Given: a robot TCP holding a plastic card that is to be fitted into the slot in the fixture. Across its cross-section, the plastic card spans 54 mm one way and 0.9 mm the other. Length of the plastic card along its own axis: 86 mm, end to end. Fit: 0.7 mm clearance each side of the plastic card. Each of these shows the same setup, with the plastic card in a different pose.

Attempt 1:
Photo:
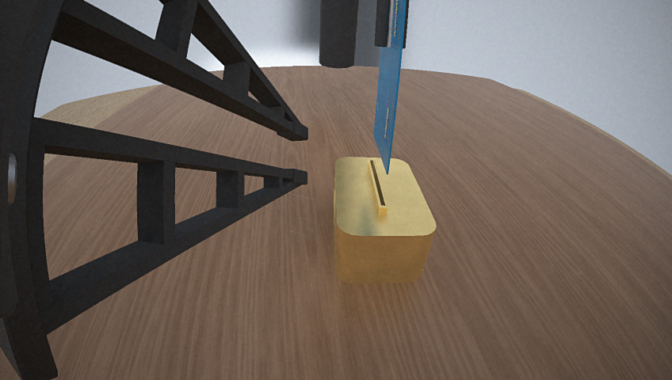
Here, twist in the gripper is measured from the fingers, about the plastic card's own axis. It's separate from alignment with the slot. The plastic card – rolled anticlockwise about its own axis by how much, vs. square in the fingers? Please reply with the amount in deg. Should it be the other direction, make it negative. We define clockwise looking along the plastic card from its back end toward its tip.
0.0

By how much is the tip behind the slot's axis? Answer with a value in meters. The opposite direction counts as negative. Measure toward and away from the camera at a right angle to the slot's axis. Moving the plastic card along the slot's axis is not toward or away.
0.000

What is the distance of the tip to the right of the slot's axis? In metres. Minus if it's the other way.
0.000

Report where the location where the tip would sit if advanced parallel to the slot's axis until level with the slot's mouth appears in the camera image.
(376, 180)

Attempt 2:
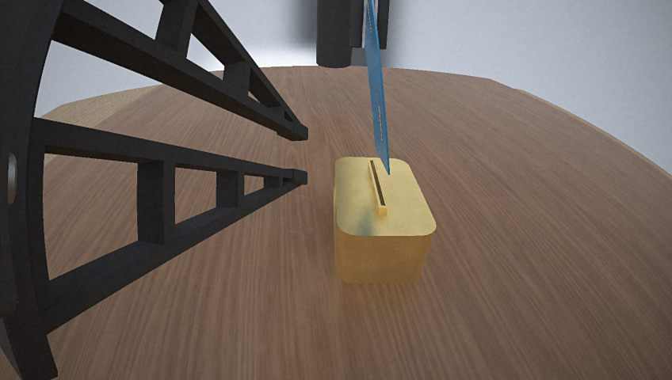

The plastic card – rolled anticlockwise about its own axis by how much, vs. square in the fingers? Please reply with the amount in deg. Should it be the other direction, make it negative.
-0.8

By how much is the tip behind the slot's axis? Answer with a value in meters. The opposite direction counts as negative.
-0.010

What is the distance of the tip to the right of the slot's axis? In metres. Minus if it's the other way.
0.001

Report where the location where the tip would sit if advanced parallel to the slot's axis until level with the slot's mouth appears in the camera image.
(378, 188)

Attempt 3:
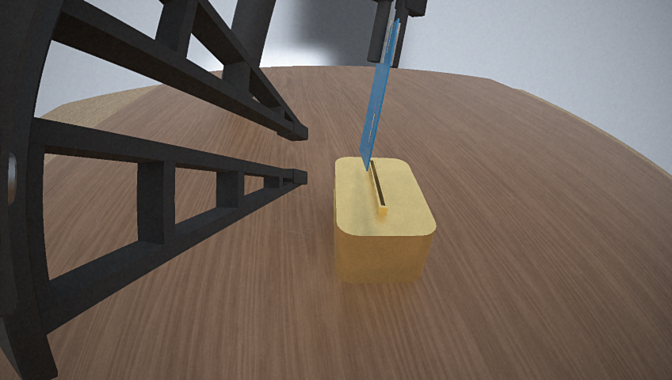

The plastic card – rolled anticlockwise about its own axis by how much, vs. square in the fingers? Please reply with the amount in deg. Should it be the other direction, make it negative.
-28.2

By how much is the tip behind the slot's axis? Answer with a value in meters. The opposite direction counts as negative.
0.011

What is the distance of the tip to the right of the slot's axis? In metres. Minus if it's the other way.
-0.010

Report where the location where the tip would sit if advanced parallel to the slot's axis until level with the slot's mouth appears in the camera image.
(361, 170)

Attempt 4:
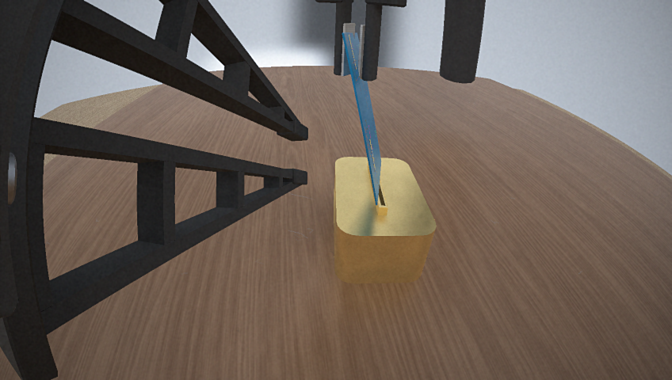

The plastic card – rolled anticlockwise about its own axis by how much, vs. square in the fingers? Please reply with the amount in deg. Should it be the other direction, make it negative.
25.5

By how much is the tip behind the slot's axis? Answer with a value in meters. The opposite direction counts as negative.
-0.006

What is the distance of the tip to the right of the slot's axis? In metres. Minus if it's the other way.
0.001

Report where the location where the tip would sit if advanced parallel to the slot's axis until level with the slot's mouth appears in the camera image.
(378, 185)

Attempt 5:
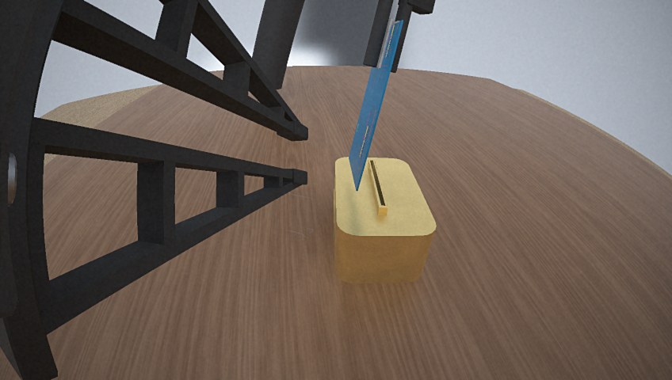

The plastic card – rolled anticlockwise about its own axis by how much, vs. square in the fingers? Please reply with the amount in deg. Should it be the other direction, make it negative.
-16.6

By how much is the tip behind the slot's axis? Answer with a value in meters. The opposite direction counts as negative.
-0.007

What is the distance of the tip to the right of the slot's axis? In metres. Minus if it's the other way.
-0.015

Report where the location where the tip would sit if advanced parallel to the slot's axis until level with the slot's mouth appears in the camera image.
(351, 183)
